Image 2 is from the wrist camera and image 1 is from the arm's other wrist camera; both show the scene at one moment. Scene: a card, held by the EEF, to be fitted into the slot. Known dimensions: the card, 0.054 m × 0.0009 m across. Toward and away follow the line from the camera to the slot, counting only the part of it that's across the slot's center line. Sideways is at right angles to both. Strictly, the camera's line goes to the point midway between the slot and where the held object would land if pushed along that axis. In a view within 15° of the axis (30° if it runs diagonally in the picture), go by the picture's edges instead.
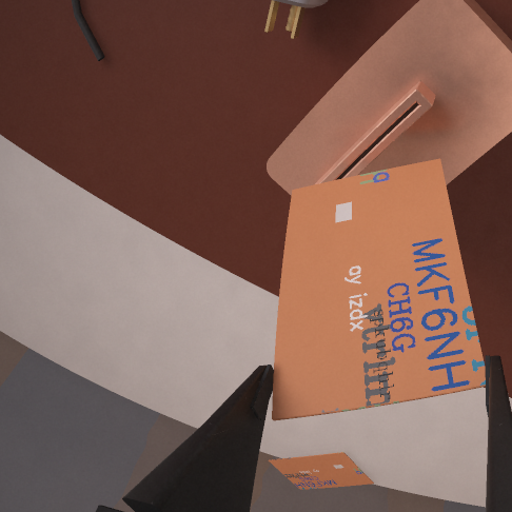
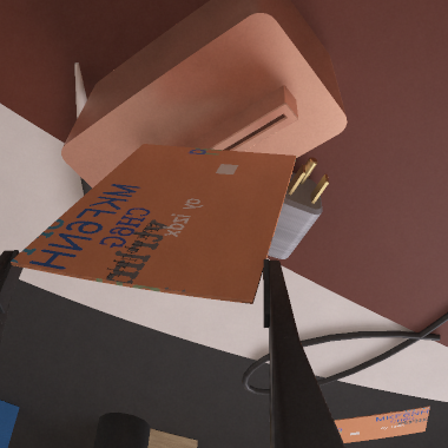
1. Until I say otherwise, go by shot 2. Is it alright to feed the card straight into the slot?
No. Tilt the card's tail end 11° right and 15° to the far side, pivoting on its tip. Twist it 35° counterclockwise, as seen from its tail end. Shift the card 1.2 mm right and 5.2 mm to the far side. Then guide it straight in.
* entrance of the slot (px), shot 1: [363, 154]
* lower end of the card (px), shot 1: [364, 174]
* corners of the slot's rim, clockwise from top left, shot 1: [317, 198], [414, 104], [417, 107], [320, 200]
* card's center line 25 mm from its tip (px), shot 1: [365, 224]
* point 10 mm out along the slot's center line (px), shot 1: [357, 166]
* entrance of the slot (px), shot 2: [220, 154]
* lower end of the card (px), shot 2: [217, 150]
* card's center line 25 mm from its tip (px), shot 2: [198, 177]
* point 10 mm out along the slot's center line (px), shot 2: [219, 171]
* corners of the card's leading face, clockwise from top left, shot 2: [147, 143], [292, 155], [292, 157], [147, 146]
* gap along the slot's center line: 5.4 mm
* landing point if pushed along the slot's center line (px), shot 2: [218, 141]
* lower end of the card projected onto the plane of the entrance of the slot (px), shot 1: [368, 168]

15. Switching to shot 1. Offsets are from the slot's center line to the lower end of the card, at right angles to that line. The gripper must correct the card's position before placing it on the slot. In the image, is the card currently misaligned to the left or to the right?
To the right

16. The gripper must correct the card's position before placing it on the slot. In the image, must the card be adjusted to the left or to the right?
To the left
